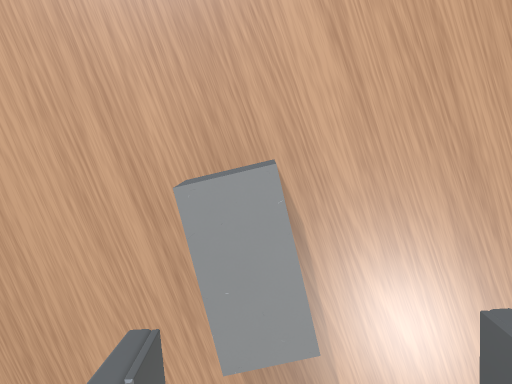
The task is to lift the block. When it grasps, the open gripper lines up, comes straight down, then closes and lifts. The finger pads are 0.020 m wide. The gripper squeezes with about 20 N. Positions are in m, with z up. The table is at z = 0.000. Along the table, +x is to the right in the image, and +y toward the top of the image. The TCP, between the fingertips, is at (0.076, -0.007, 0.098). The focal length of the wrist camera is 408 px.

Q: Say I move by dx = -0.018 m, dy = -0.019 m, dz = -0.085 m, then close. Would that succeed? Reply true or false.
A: true
